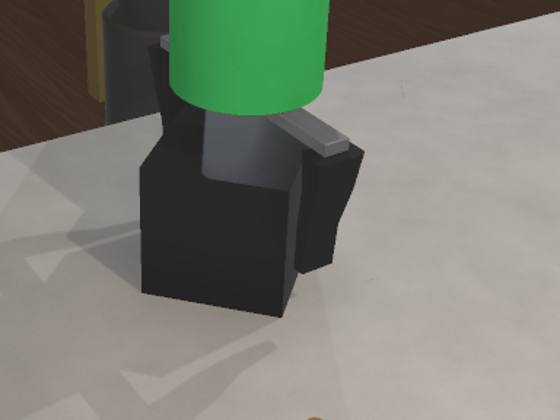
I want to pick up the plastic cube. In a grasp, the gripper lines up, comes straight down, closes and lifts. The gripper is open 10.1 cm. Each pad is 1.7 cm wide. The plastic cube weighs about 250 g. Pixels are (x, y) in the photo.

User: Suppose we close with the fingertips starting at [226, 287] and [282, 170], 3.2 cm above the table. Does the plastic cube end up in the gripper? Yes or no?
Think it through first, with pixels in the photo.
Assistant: Way in: clear.
The fingers overlap it by 3.3 cm from their tips.
Width at the pads: 6.5 cm
Once gripped, the pads press on it head-on.
Weight: about 250 g
Center of mass: [231, 207], 1.4 cm horizontally from the middle of where it's gripped
The pads can hold that.
Answer: Yes
